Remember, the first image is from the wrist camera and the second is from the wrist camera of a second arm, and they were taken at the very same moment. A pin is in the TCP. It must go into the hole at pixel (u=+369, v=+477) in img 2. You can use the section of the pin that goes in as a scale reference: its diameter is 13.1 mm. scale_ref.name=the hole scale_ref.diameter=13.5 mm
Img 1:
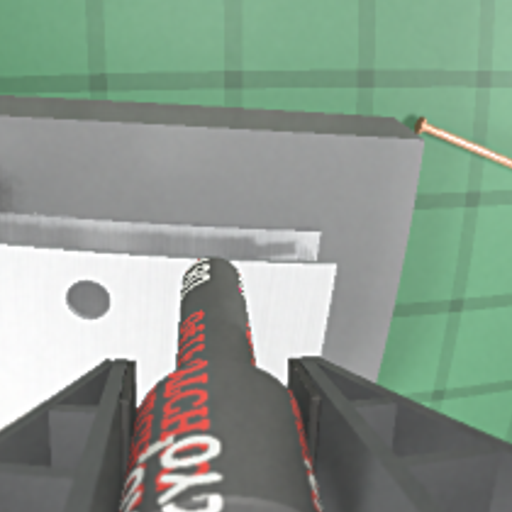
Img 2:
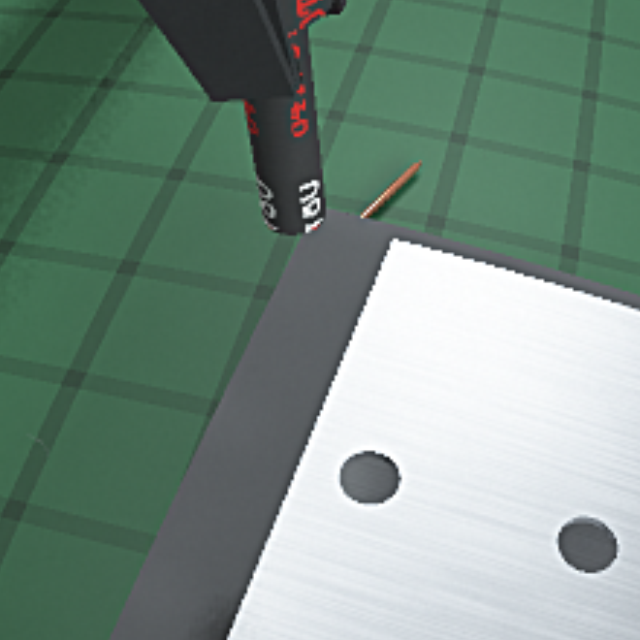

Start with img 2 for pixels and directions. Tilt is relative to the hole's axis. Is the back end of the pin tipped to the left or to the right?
left

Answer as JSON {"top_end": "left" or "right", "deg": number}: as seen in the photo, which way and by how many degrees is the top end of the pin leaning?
{"top_end": "left", "deg": 5}

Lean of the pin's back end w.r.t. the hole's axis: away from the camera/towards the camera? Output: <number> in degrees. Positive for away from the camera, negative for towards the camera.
0

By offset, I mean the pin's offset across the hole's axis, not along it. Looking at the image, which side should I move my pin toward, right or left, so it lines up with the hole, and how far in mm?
Right, 17.9 mm

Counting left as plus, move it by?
-17.9 mm

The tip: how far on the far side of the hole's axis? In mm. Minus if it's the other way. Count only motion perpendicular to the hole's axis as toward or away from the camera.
39.2
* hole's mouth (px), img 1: (88, 300)
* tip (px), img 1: (212, 285)
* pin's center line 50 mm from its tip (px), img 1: (217, 423)
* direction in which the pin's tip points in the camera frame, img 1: [0.05, -0.16, 0.99]
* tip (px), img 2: (294, 212)
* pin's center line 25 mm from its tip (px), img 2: (281, 119)
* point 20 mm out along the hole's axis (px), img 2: (375, 426)
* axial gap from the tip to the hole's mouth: 39.7 mm
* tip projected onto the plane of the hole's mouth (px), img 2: (296, 332)
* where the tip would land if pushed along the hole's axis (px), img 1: (207, 216)

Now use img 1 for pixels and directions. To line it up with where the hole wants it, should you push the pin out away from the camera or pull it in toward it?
Push out

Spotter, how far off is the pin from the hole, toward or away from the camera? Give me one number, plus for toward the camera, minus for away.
+31.5 mm
